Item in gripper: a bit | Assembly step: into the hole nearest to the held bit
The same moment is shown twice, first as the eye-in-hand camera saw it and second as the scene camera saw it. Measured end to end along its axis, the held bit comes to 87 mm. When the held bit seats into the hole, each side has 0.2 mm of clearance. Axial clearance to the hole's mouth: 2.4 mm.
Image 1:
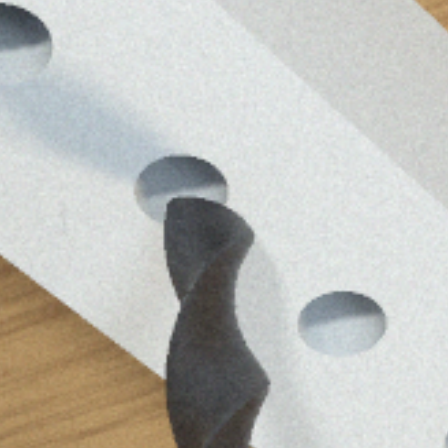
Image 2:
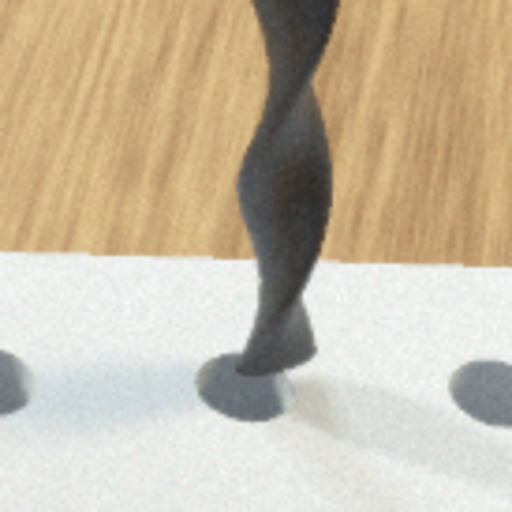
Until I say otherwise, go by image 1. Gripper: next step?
Tilt the bit's back end 2° left and 10° away from the camera, pivoting on its leading end. Shift the bit 2.8 mm left and 1.2 mm towards the camera. Then guide it straight in.
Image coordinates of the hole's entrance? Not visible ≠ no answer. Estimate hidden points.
(181, 191)
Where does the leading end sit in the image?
(208, 218)
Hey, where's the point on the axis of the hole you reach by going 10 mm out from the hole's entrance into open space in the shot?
(178, 263)
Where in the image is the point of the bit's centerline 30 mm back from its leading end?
(219, 418)
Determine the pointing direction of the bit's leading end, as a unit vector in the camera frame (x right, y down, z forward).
[-0.05, -0.35, 0.94]
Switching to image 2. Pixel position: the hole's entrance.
(244, 387)
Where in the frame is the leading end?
(276, 360)
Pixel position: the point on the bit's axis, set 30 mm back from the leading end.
(289, 73)
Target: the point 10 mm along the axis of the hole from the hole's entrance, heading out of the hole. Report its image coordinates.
(261, 304)
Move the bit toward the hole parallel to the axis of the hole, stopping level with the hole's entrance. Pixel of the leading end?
(272, 379)
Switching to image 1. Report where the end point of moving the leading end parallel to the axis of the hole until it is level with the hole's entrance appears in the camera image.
(209, 202)
